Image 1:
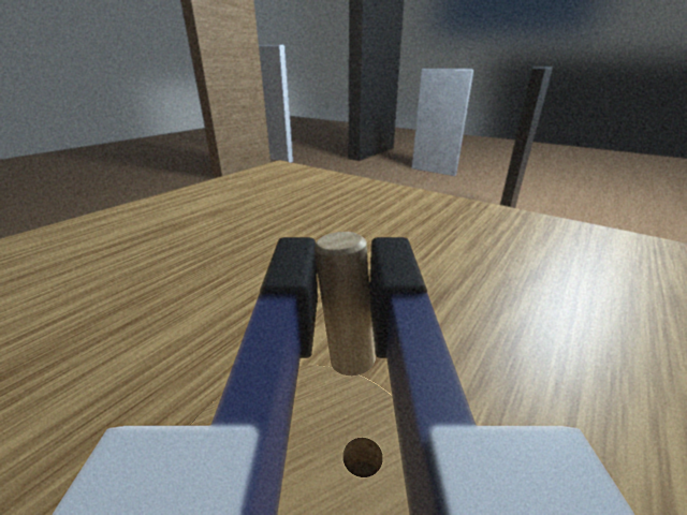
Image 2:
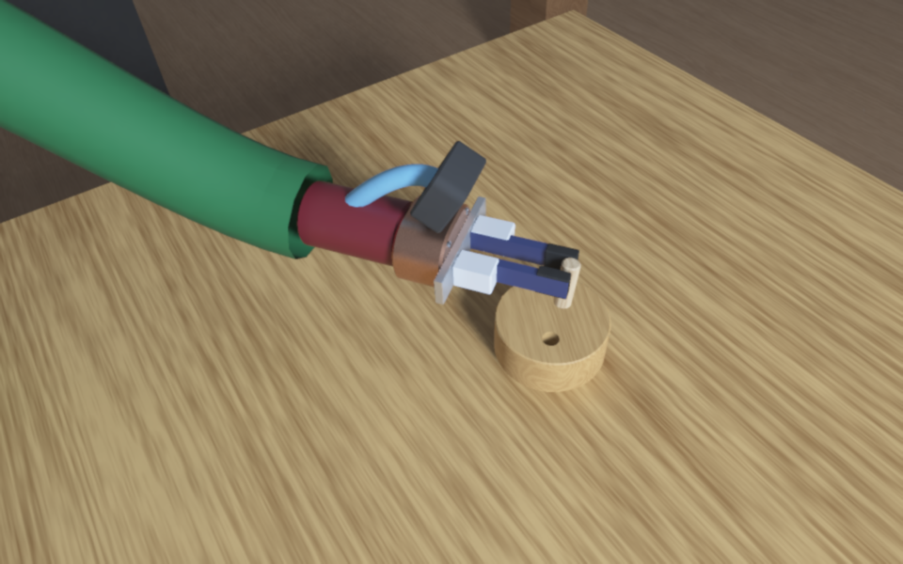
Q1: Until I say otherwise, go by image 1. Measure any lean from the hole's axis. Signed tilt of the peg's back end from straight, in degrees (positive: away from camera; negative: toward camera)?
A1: +3°
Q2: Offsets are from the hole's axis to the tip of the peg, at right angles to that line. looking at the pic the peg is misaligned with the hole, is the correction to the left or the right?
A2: to the right
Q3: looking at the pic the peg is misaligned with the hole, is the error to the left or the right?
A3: to the left
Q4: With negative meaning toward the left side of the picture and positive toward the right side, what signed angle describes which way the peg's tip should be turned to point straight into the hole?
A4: -6°
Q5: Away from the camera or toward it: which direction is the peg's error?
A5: Away from the camera.
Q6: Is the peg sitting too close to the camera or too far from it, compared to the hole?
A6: Too far
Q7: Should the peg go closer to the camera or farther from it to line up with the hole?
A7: Closer
